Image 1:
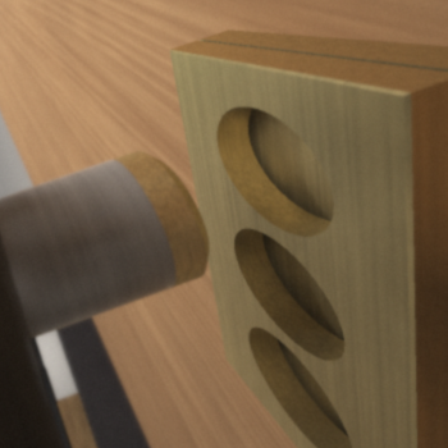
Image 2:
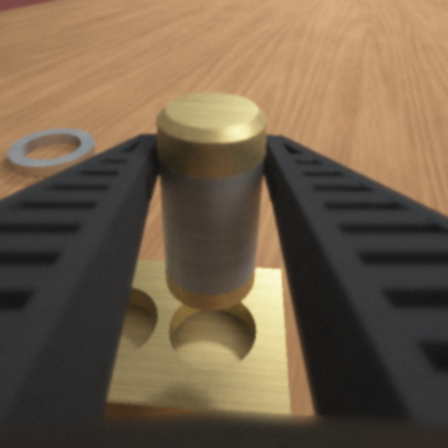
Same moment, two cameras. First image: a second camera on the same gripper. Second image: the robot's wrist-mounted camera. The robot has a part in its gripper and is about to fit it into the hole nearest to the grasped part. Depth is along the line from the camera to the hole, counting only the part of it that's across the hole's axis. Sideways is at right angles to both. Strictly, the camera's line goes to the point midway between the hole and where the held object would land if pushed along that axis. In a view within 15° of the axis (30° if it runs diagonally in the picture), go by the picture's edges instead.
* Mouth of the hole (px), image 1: (265, 169)
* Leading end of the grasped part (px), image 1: (172, 207)
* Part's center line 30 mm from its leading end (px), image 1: (18, 261)
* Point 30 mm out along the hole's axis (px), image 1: (116, 221)
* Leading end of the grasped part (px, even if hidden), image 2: (210, 279)
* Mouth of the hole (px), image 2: (212, 327)
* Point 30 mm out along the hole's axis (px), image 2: (213, 246)
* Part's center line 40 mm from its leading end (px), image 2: (211, 143)
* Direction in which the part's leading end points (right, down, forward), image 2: [-0.02, 0.89, 0.46]
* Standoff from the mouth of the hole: 19.3 mm
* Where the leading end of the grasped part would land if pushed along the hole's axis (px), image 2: (210, 329)
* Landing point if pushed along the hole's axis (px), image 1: (268, 173)
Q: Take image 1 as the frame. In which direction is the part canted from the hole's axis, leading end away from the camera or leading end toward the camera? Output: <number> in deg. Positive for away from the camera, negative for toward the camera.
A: 0
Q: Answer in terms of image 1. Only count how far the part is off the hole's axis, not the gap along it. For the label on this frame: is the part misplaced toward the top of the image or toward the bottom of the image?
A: Bottom
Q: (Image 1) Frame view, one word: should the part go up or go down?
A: up
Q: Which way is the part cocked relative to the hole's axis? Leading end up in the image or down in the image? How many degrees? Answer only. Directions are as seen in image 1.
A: 0 deg
